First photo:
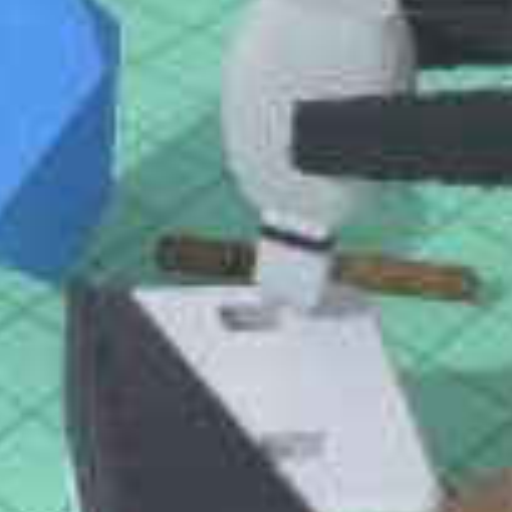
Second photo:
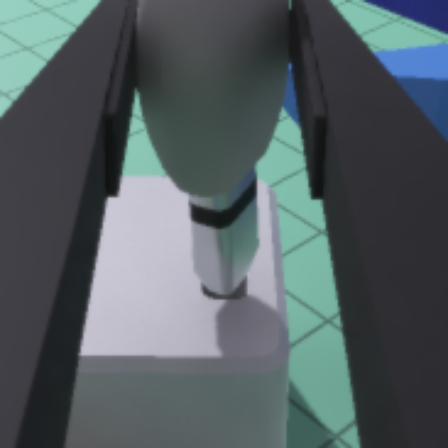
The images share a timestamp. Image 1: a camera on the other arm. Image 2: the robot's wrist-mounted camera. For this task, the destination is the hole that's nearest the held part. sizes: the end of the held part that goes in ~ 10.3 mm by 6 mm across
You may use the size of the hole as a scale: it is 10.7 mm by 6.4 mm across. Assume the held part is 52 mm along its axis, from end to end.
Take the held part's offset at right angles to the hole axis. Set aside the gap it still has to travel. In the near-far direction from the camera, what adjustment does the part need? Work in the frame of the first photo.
Move it nearer the camera.
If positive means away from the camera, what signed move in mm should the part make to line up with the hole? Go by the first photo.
-1.5 mm
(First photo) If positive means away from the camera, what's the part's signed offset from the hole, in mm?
+1.5 mm
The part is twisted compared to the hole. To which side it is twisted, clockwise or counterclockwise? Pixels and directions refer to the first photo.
Clockwise
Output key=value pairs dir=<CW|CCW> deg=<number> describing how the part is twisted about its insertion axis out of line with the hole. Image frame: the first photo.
dir=CW deg=29
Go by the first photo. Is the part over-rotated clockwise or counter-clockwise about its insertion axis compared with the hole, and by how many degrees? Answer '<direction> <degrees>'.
clockwise 29
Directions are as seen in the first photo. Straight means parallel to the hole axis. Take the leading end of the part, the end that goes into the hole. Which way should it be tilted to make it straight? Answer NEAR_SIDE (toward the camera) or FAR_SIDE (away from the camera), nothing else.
NEAR_SIDE
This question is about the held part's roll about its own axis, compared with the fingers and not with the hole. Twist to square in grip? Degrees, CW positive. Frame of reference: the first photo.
-29°
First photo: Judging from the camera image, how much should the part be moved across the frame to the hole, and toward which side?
4.0 mm toward the left
